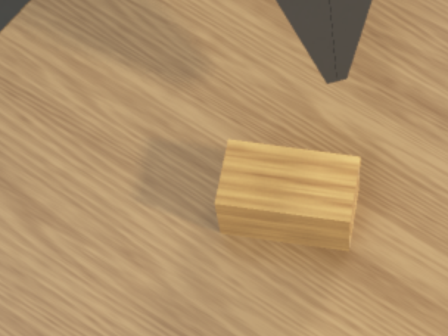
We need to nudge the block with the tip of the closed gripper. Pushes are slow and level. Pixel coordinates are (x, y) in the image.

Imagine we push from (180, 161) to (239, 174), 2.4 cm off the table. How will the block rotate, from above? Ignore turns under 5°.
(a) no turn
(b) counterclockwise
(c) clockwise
a
